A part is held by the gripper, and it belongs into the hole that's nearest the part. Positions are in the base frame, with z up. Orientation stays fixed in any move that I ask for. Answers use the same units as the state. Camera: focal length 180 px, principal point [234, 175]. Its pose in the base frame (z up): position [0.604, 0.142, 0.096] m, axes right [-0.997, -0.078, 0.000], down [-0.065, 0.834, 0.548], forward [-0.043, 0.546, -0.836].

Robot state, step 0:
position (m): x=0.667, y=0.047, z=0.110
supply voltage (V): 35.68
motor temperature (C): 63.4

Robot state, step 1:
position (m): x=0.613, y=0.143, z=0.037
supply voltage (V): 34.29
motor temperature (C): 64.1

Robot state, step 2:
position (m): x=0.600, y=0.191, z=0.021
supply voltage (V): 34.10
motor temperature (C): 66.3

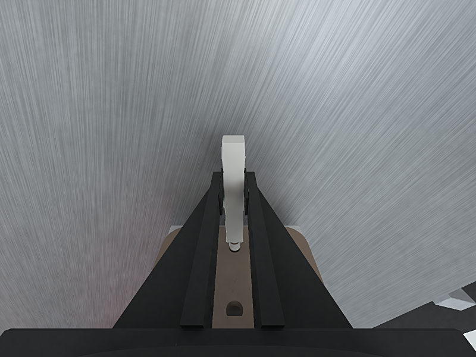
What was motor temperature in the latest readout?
66.3 C

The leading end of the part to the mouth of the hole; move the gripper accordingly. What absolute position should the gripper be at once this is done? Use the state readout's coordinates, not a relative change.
x=0.600, y=0.193, z=0.021

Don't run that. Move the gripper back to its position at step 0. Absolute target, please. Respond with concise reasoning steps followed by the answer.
Now at x=0.600, y=0.191, z=0.021
Move by x=0.067, y=-0.144, z=0.089
x: 0.600 + 0.067 = 0.667
y: 0.191 - 0.144 = 0.047
z: 0.021 + 0.089 = 0.110
So: x=0.667, y=0.047, z=0.110
